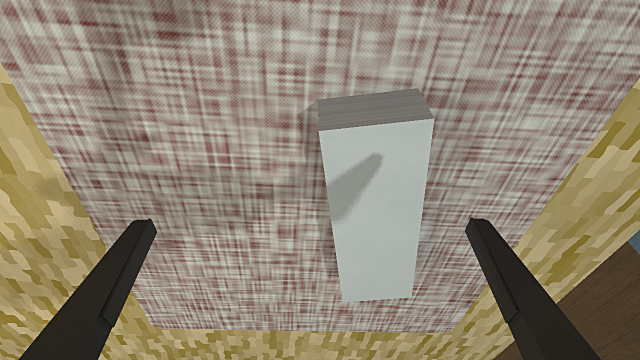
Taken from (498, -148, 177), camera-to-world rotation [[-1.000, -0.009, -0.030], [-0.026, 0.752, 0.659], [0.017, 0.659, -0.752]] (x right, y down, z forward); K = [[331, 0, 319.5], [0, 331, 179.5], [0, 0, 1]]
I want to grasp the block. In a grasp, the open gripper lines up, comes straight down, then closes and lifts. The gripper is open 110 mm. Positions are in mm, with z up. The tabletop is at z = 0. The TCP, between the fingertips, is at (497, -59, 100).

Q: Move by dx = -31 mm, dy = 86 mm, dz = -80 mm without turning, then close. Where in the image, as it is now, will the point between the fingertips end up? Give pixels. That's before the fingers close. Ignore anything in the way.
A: (355, 220)

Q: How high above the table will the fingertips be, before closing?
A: 20 mm

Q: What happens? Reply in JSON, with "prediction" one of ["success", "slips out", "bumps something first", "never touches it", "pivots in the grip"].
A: {"prediction": "success"}
